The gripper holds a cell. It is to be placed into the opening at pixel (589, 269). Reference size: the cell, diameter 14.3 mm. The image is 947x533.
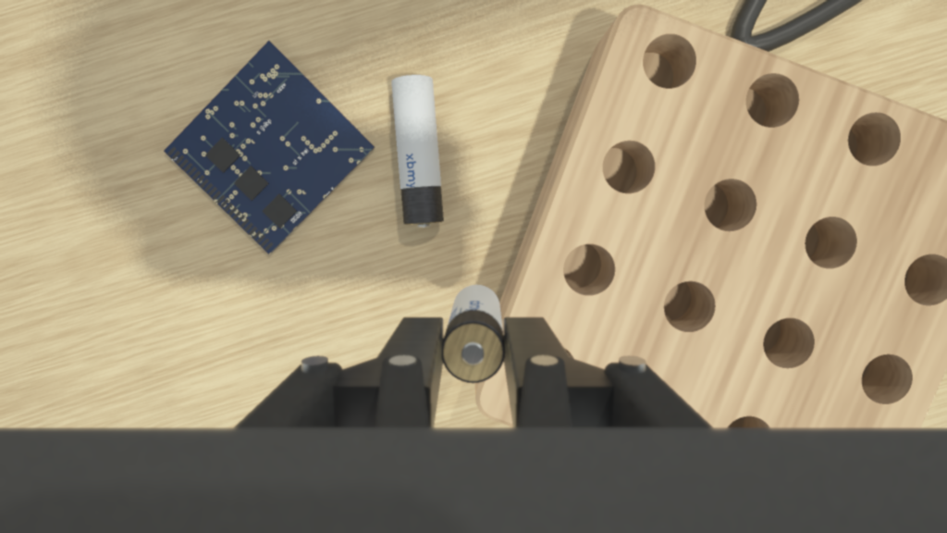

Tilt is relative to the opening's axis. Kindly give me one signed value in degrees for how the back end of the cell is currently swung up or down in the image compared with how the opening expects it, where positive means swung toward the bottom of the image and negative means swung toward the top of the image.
+3°
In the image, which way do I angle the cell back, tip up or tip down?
Tip down
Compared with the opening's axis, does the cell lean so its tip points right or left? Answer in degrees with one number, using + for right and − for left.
1
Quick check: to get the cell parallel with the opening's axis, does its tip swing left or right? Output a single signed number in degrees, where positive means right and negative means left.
-1
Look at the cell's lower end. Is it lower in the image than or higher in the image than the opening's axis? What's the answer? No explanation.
lower
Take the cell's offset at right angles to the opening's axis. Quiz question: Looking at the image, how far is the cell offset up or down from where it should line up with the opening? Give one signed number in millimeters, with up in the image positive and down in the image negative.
-11.1 mm
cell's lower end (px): (476, 307)
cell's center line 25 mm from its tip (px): (475, 326)
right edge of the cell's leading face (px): (499, 307)
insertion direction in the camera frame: [0.00, -0.09, 1.00]
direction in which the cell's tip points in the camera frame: [0.02, -0.13, 0.99]
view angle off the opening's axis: 12°
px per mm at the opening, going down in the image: 3.2
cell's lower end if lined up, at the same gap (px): (592, 271)
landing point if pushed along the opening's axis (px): (476, 304)
